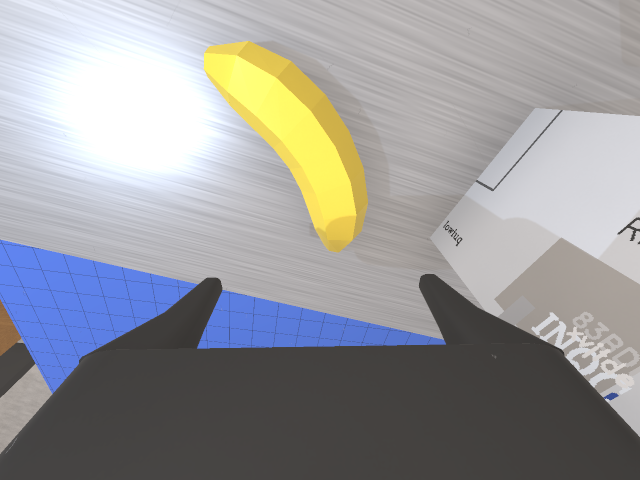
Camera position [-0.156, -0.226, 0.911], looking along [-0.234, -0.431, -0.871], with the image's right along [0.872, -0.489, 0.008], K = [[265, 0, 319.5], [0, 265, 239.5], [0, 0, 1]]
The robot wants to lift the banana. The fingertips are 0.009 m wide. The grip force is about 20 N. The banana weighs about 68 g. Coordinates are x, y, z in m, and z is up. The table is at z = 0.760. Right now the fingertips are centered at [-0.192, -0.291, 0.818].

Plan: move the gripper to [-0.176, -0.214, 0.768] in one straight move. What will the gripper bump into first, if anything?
Nothing

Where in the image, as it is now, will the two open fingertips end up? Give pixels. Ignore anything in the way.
[175, 89] and [361, 86]

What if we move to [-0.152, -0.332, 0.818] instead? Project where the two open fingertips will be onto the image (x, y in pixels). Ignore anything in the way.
[344, 311] and [529, 308]

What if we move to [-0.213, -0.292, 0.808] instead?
[195, 290] and [371, 287]

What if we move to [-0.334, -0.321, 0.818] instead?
[72, 409] and [213, 406]

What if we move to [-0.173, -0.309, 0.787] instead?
[286, 257] and [443, 255]
